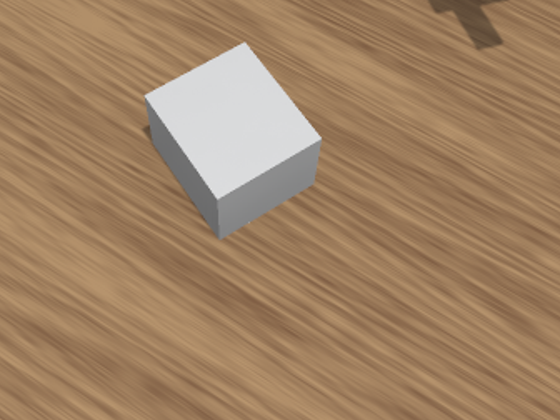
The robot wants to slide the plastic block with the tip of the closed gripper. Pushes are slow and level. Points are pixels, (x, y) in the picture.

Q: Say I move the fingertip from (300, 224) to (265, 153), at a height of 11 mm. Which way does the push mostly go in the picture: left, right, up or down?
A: up

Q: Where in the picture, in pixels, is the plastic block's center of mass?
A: (232, 141)

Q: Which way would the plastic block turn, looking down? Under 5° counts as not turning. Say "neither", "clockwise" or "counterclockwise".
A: counterclockwise
